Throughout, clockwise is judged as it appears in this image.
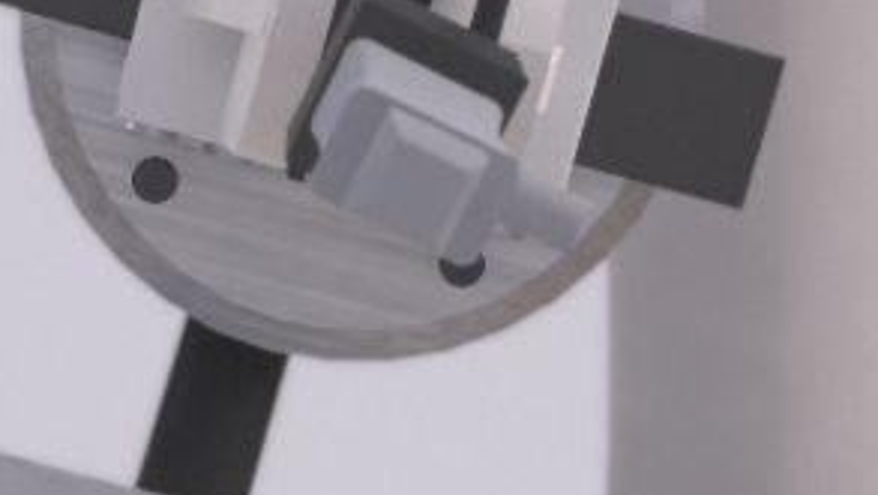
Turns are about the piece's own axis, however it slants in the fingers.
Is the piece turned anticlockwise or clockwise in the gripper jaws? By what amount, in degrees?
Clockwise, 11°
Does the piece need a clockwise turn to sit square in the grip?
No
